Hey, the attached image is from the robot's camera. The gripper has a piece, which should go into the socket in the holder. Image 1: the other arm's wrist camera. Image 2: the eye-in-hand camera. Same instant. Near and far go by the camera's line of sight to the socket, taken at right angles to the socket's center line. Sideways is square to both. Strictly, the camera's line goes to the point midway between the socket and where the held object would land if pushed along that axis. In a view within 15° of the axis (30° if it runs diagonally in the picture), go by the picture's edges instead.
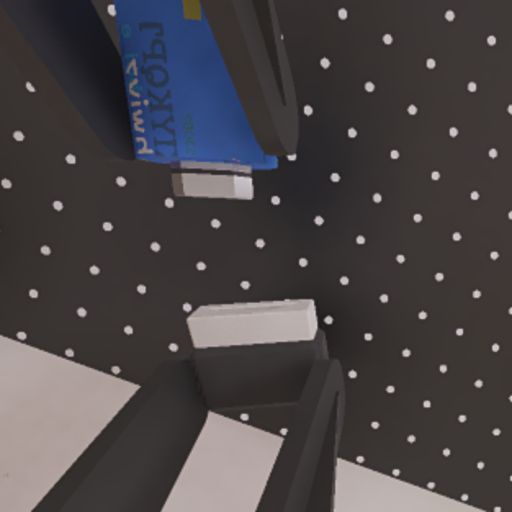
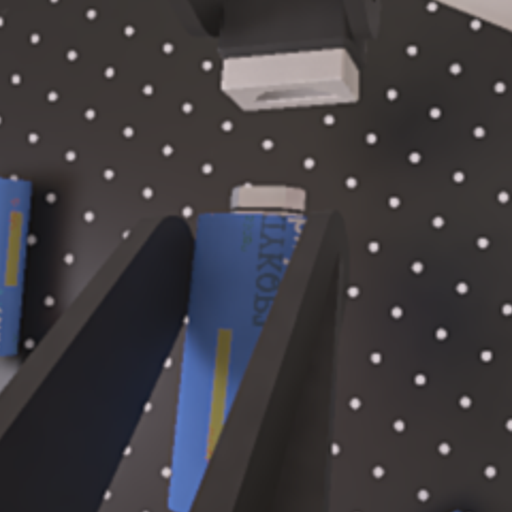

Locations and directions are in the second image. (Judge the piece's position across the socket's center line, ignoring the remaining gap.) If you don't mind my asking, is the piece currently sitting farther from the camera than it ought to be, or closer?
closer
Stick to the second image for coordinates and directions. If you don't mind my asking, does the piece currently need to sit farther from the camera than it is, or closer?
farther
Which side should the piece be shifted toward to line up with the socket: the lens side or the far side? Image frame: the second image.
the far side
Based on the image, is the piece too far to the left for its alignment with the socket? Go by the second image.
Yes
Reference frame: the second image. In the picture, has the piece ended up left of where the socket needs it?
Yes
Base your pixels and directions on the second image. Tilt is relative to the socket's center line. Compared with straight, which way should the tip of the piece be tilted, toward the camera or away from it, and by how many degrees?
Away from the camera, 9.9°
